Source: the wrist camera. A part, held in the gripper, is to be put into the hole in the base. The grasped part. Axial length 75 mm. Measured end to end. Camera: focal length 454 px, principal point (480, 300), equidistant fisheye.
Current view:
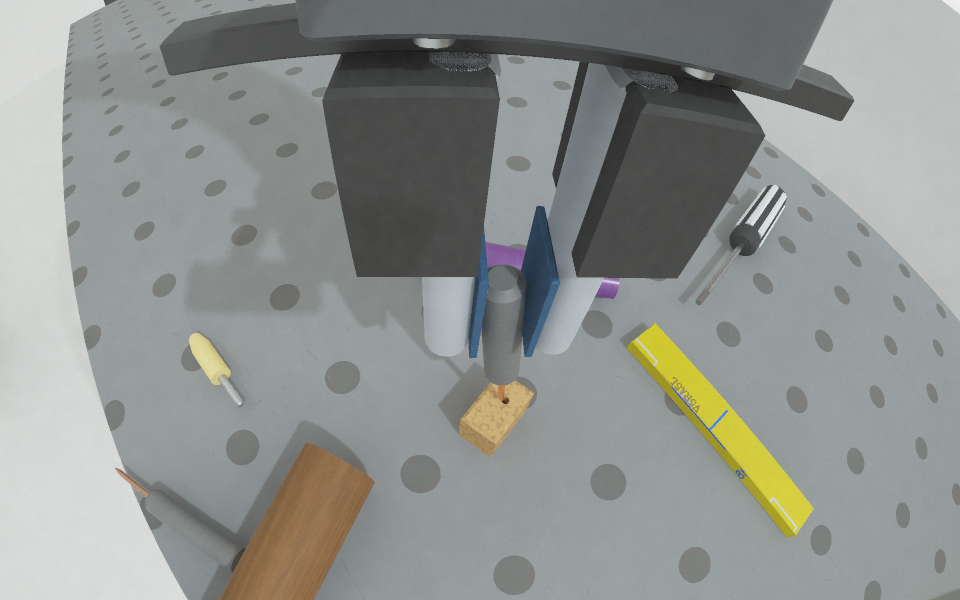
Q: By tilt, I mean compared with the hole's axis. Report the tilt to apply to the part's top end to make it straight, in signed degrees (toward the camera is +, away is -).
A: -3°
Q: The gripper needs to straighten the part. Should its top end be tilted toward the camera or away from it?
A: away
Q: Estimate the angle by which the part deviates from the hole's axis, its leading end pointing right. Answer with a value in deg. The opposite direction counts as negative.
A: 6
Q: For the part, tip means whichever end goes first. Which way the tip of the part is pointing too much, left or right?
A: It points too much to the right.
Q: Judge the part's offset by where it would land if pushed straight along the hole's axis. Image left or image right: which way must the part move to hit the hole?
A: Image right
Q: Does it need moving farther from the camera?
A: Yes.
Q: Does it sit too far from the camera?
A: No.
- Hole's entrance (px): (505, 400)
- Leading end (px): (501, 400)
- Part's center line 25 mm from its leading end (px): (501, 372)
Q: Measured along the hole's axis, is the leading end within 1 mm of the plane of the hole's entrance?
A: Yes
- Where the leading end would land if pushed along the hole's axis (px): (501, 400)
